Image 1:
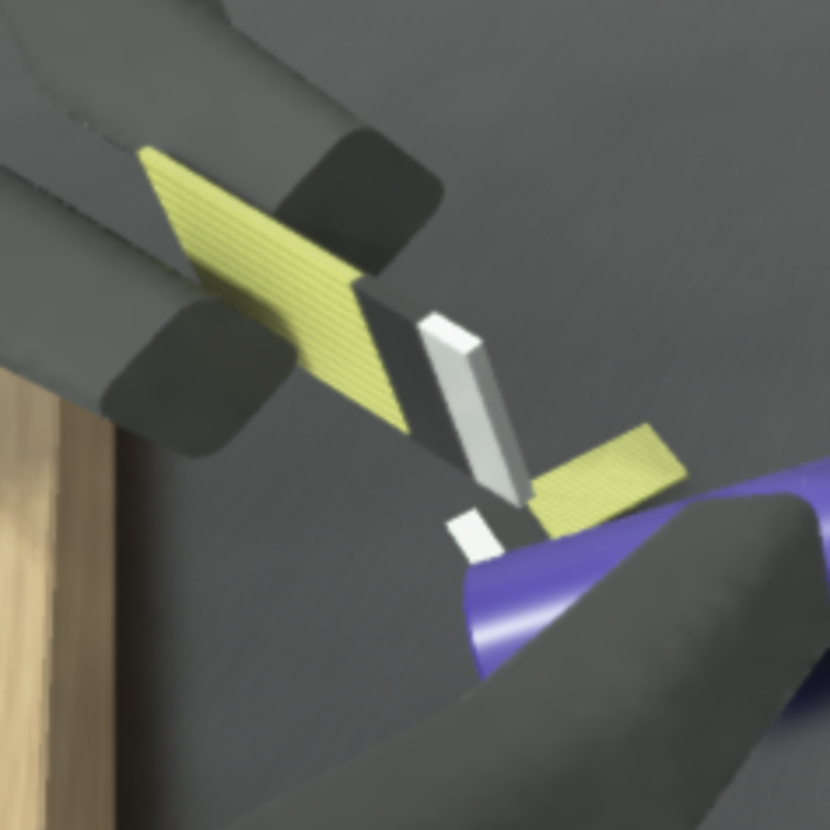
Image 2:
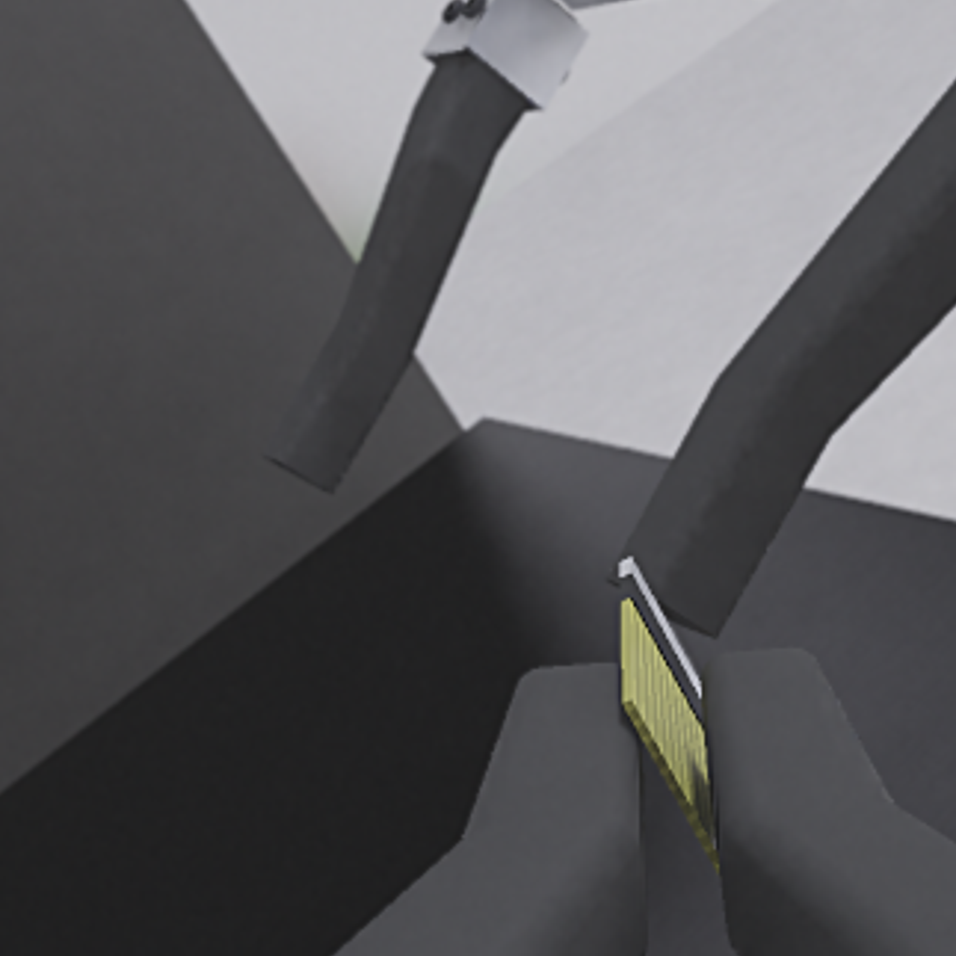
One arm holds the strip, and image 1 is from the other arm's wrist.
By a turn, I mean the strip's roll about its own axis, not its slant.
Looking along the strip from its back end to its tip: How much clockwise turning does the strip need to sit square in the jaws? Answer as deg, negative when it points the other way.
+23
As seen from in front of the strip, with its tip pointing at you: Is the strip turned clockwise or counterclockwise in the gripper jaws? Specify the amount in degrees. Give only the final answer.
Clockwise, 23°
